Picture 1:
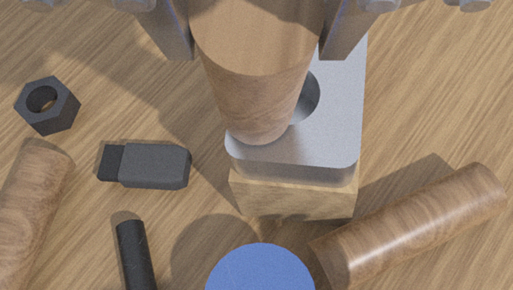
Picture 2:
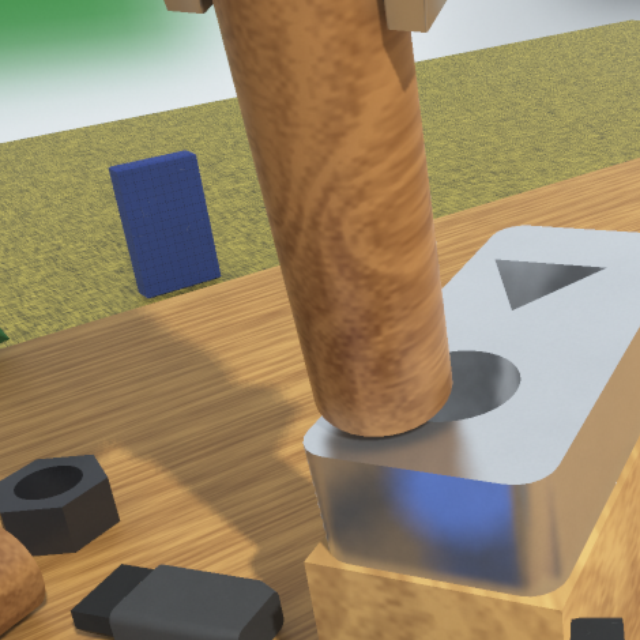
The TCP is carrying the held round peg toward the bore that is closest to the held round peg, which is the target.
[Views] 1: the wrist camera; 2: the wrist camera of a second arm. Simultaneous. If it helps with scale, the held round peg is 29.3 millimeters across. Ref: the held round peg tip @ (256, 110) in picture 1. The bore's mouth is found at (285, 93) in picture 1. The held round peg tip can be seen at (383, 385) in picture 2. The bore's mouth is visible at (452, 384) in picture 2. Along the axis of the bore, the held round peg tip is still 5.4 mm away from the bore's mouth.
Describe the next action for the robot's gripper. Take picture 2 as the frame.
Tilt the held round peg's tail end 15 degrees away from the camera, pivoting on its leading end. Shift the held round peg 15 mm right and 5 mm away from the camera. Then push it straight in.
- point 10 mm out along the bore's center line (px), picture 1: (283, 81)
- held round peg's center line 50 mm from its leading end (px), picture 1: (256, 74)
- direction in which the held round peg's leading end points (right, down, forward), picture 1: [0.00, 0.15, 0.99]
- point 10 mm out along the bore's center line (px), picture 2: (446, 344)
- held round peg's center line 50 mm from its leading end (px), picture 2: (346, 188)
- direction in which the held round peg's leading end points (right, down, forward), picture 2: [0.02, 0.70, 0.72]
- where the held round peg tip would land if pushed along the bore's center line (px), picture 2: (387, 406)
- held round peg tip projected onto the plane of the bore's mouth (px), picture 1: (257, 115)
